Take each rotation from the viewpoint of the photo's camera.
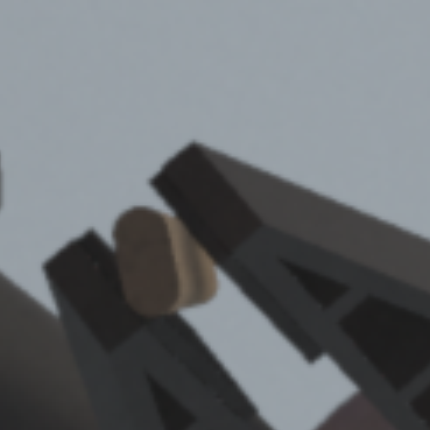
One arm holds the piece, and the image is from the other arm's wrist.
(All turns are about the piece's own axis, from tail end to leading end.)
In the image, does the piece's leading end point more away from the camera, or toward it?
Toward

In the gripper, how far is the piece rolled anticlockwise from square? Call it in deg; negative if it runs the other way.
-28

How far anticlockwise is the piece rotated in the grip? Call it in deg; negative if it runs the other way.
-28
